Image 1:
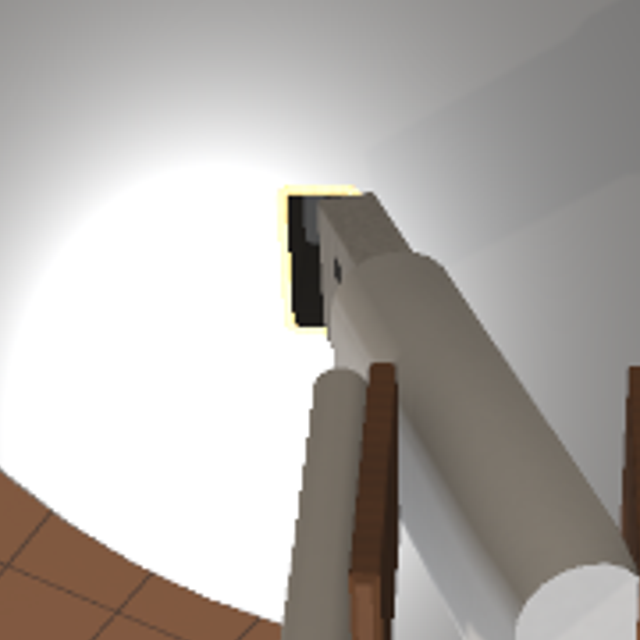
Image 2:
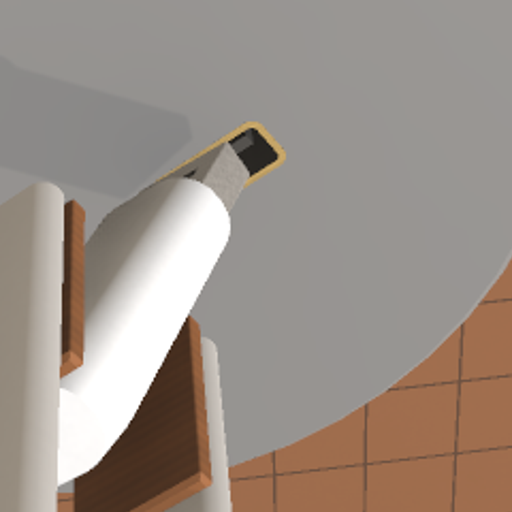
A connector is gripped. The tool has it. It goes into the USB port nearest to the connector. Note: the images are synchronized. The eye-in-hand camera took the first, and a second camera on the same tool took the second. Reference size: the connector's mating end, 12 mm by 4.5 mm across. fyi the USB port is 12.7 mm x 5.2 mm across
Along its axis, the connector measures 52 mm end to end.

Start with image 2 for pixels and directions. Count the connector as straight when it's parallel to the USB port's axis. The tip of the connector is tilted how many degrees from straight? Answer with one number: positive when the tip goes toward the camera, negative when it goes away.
-12.7°

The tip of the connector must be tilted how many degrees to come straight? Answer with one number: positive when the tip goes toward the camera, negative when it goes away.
+12.7°

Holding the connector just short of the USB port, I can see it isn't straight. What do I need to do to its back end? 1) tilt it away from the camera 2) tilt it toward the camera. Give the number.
1

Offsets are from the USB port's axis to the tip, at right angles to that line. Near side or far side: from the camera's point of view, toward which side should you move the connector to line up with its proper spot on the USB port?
Far side

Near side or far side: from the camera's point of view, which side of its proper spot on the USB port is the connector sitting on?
Near side

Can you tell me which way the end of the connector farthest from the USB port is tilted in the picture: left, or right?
Left

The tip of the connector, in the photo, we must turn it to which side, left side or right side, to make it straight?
left

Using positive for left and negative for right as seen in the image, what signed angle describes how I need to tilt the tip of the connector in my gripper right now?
15.9°

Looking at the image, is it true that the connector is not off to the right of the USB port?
Yes

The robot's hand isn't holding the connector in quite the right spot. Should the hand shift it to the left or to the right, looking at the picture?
It should shift it to the right.
